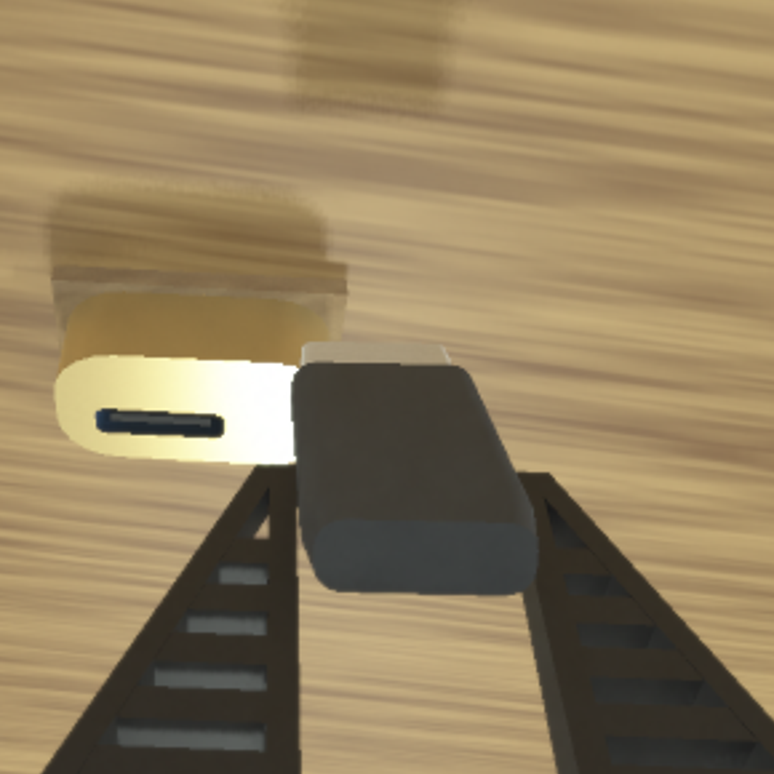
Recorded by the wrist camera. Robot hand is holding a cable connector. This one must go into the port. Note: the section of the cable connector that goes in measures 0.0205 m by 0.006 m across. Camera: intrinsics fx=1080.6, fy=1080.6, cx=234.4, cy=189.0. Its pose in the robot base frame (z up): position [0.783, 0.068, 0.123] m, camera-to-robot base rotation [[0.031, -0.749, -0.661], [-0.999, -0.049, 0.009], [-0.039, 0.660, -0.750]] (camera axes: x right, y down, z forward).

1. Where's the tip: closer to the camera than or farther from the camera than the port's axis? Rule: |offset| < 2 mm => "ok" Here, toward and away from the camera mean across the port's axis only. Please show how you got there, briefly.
Tip at (372, 361), port at (160, 423)
Gap along the axis ≈ 6.5 mm
Pushed straight in, it lands at (370, 326)
Its miss has a component of 103.4 px closer to the camera
Scale that way ≈ 4.11 px/mm
Offset = 103.4 / 4.11 = 25.2 mm
So: Closer
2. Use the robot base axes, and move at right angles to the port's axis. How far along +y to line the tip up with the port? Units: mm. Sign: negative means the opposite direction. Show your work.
Move right ≈ -32.0 mm, along [0.03, -1.00, 0.00]
Move farther from the camera ≈ 25.2 mm, along [-1.00, -0.03, 0.00]
y: -32.0 × -1.0 + 25.2 × -0.03 = 31.2 mm
So: +31.2
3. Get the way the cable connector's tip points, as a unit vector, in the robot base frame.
[-0.45, 0.01, -0.89]
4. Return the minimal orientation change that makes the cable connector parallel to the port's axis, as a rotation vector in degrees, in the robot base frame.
[0, -27, 0]
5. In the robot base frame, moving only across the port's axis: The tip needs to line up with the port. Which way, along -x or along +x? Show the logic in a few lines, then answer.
Move right ≈ -32.0 mm, along [0.03, -1.00, 0.00]
Move farther from the camera ≈ 25.2 mm, along [-1.00, -0.03, 0.00]
x: -32.0 × 0.03 + 25.2 × -1.0 = -26.2 mm
So: -x
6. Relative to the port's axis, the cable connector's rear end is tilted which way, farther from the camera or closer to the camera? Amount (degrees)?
Closer, 27°
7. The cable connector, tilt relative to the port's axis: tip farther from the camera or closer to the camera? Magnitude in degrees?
Farther, 27°
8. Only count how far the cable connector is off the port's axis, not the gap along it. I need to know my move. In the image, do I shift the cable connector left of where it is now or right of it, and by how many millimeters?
Left of it, 32.0 mm
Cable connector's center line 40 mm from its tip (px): (413, 513)
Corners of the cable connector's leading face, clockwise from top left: (301, 340), (446, 343), (443, 382), (300, 379)
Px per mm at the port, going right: 6.1
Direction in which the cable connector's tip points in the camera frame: [0.02, -0.25, 0.97]
